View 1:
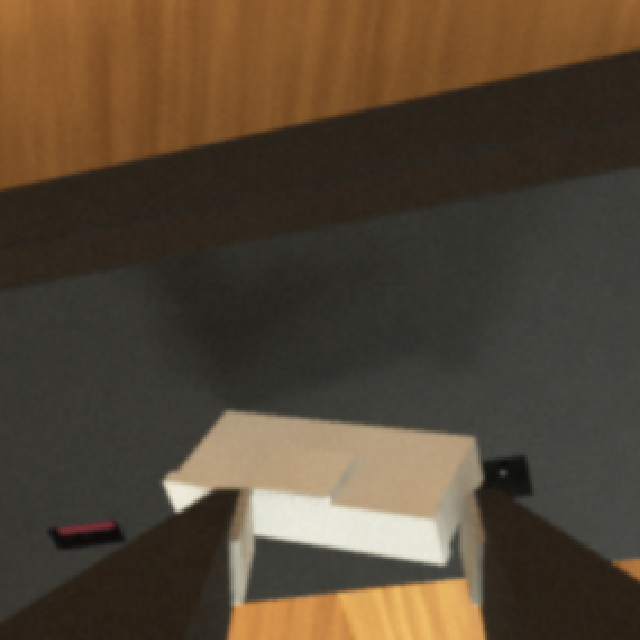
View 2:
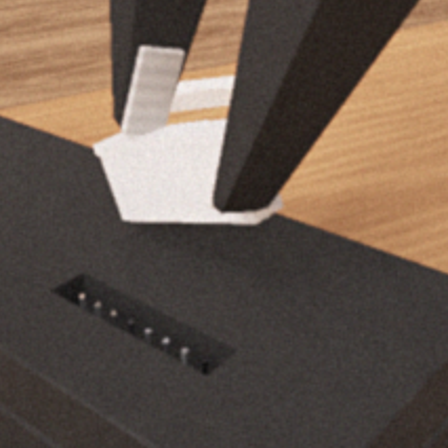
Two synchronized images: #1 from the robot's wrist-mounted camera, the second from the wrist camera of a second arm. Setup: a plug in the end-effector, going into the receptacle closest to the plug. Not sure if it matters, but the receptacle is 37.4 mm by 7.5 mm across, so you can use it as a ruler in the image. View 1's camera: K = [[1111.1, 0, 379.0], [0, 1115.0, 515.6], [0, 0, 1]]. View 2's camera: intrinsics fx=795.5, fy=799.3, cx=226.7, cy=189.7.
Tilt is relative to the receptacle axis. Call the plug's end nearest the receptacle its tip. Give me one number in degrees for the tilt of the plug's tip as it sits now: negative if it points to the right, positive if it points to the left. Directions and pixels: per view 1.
-17°
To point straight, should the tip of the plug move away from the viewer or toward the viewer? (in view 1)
away
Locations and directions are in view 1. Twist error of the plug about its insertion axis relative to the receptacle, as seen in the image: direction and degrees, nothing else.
clockwise 3°
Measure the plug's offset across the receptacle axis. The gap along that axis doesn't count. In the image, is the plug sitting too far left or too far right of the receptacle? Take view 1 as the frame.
Left
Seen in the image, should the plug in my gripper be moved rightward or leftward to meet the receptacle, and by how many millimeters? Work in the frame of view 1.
Rightward, 8.7 mm
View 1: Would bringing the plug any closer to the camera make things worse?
Yes
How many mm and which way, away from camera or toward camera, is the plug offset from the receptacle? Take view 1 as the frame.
15.8 mm toward the camera.
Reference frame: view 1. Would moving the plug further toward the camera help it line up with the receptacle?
No
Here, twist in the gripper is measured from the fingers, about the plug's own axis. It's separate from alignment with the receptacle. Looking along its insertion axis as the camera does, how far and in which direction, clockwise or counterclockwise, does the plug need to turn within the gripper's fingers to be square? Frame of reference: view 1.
It needs to turn 14° clockwise in the fingers.
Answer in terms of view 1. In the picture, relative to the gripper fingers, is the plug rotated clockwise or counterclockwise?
It's rotated counterclockwise.
